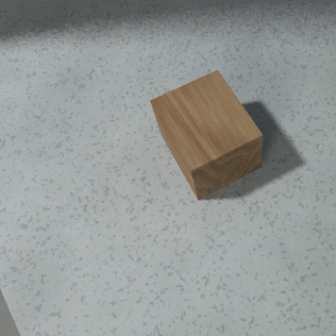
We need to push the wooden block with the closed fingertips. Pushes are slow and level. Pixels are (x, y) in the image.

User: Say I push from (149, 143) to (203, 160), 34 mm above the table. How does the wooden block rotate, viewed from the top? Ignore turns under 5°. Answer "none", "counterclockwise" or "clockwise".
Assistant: counterclockwise
